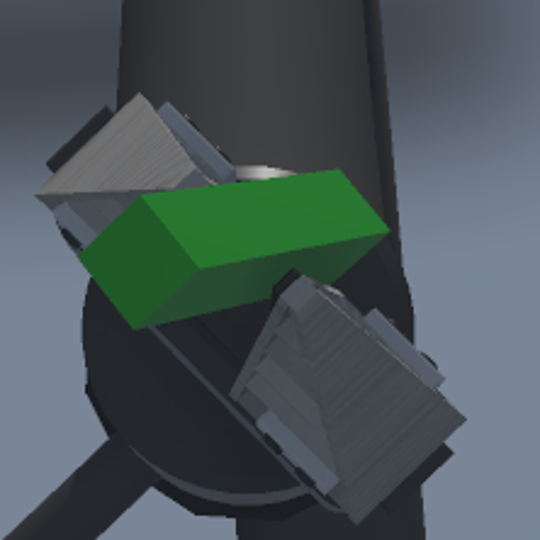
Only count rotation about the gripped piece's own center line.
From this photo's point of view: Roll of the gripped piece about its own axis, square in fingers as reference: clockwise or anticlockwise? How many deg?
Clockwise, 3°

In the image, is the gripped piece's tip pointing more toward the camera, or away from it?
Toward

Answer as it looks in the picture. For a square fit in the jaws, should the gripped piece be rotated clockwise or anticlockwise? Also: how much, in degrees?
Anticlockwise, 3°

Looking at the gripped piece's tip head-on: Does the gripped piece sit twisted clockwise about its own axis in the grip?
Yes
